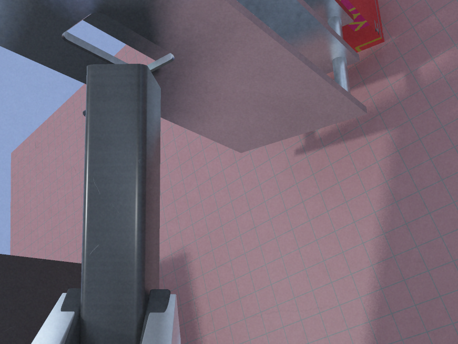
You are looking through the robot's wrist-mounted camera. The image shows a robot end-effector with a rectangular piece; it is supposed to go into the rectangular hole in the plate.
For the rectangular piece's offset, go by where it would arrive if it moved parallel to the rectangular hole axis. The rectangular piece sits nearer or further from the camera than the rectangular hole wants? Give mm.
Further, 5.7 mm.

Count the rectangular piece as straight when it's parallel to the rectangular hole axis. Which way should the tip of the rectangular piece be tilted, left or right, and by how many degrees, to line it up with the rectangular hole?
Right, 3 degrees

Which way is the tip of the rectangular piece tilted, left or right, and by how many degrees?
Left, 3 degrees

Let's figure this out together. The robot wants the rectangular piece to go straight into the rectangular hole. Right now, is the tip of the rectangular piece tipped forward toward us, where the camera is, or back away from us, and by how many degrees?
Forward toward us, 14 degrees.

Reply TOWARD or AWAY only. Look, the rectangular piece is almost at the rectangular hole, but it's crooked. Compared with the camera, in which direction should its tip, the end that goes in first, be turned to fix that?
AWAY

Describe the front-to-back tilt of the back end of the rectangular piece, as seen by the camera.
Leaning away from the camera

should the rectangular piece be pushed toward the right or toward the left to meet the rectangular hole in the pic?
toward the left

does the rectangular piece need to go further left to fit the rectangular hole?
yes
